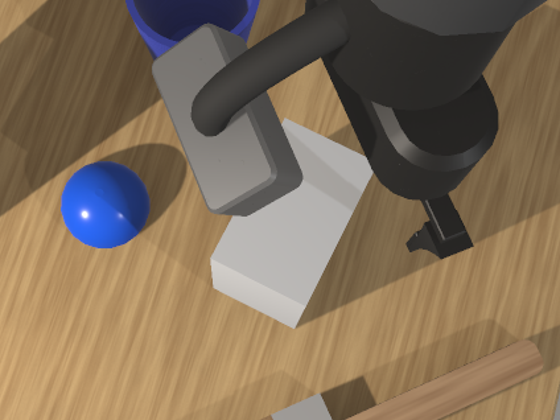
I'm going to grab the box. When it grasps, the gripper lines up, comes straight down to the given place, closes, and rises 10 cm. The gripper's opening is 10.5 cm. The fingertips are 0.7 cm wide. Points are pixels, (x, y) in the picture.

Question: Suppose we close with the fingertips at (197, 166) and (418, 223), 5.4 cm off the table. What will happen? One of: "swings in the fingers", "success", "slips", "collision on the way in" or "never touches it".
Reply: success
